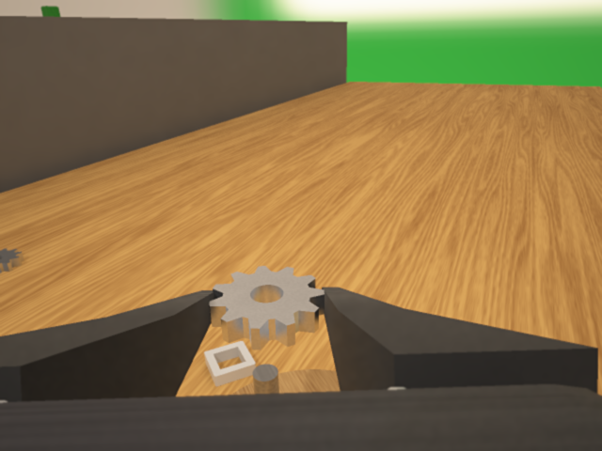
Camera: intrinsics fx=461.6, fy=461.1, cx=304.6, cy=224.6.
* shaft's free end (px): (265, 372)
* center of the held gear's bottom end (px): (267, 313)
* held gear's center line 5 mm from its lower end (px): (267, 300)
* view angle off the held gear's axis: 55°
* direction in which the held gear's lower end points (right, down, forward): [0.01, 0.91, 0.41]
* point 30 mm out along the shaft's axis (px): (260, 297)
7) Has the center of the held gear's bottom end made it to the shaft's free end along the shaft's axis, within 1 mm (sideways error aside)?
no
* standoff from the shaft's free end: 24 mm
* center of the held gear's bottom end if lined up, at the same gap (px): (261, 313)
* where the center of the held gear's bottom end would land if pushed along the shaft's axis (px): (271, 372)
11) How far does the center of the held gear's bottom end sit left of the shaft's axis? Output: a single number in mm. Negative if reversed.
-2
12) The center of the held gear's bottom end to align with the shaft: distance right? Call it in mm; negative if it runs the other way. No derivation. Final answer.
-2
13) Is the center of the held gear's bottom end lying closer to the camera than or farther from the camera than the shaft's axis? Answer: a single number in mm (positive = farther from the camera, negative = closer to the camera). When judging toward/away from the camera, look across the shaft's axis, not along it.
-1
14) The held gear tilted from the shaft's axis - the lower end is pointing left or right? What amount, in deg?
1° left
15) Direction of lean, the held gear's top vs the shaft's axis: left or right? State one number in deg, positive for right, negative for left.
+1
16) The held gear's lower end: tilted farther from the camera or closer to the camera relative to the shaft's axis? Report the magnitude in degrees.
1° farther
